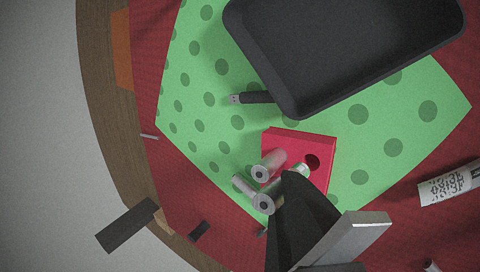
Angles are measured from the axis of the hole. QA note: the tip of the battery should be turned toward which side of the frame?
Left
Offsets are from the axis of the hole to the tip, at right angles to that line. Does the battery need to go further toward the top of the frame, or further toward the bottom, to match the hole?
Further toward the top
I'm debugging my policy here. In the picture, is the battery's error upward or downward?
Downward
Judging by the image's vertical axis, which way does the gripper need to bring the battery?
Up
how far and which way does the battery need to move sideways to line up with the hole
4.2 mm right
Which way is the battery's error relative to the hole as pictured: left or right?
Left
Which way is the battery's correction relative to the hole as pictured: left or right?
Right
